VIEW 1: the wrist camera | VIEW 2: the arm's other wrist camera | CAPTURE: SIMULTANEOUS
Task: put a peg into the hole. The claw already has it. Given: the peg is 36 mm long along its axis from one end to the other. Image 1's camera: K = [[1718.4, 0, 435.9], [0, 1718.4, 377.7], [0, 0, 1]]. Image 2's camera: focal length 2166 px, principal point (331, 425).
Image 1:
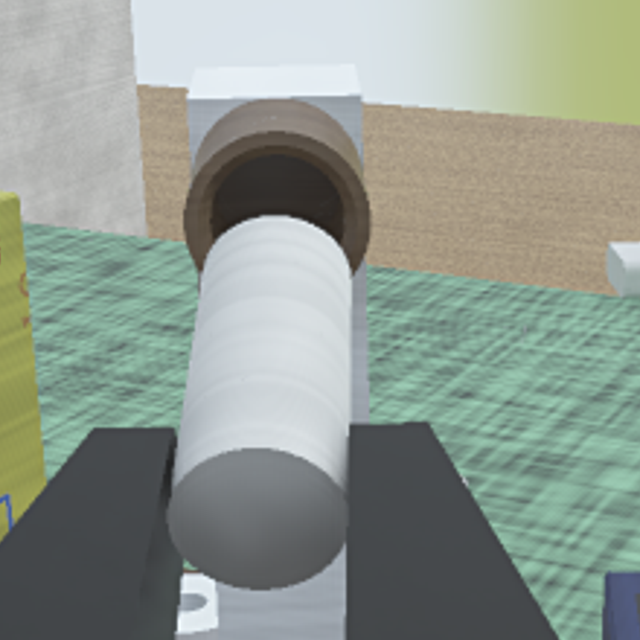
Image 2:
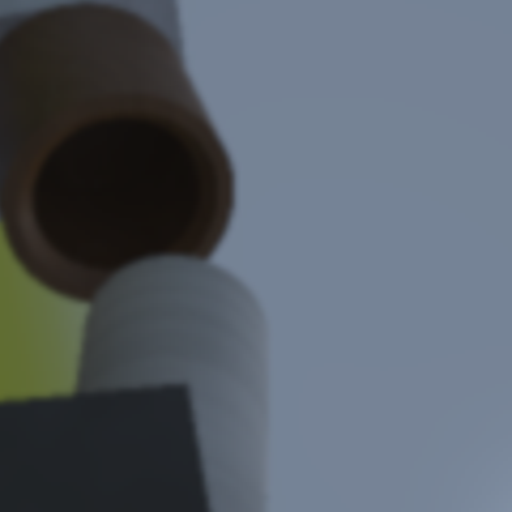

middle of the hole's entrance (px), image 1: (277, 223)
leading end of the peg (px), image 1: (277, 281)
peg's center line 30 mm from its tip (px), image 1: (262, 473)
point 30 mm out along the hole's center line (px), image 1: (277, 308)
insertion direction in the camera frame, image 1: [-0.08, -0.34, 0.94]
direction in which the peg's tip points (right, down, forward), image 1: [-0.04, -0.56, 0.83]
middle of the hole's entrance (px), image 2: (119, 202)
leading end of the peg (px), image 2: (176, 337)
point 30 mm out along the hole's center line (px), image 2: (196, 394)
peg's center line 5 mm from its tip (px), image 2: (173, 372)
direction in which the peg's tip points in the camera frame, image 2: [-0.02, -0.54, 0.84]
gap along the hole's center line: 22 mm
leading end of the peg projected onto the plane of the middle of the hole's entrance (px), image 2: (121, 202)
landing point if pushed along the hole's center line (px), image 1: (277, 222)
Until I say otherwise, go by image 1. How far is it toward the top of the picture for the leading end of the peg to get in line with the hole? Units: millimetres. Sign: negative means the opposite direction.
0
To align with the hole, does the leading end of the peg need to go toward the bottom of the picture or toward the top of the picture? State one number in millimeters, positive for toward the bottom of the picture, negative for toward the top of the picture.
0
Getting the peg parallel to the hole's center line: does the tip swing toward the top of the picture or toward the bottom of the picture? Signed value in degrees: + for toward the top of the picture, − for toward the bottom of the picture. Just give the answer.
-14
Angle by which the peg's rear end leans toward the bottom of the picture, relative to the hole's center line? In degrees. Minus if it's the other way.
14
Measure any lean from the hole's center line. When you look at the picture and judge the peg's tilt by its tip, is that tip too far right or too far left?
The tip is too far right.
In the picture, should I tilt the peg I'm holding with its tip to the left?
Yes
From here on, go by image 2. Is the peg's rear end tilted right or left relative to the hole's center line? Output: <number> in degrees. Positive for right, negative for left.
-13
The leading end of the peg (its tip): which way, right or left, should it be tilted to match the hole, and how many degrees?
Left, 13°
